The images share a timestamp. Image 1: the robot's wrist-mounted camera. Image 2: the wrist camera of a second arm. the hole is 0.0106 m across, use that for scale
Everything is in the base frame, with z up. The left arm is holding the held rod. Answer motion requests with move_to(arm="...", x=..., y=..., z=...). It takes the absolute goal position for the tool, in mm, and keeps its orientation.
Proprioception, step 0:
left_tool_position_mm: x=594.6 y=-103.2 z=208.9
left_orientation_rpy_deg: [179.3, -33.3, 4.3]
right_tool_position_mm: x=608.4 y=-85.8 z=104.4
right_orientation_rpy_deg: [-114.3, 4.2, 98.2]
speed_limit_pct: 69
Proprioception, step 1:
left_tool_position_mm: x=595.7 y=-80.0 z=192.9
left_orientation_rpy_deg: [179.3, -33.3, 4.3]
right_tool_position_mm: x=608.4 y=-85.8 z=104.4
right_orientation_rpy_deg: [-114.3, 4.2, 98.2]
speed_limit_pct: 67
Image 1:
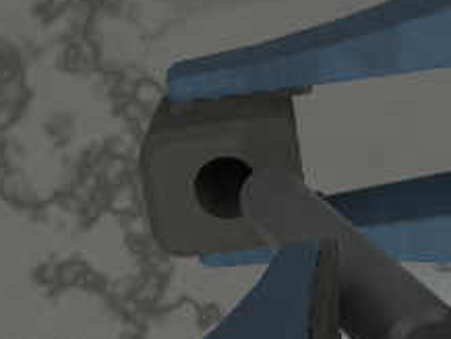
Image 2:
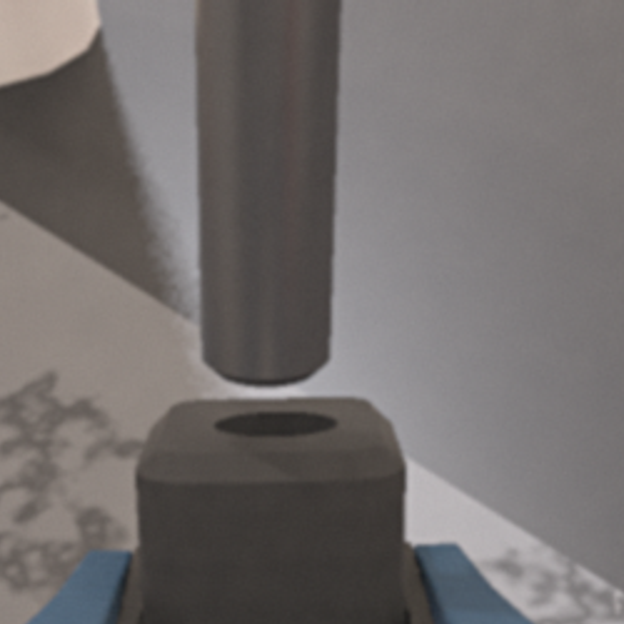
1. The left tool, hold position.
move_to(arm="left", x=595.7, y=-80.0, z=192.9)
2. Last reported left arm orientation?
[179.3, -33.3, 4.3]
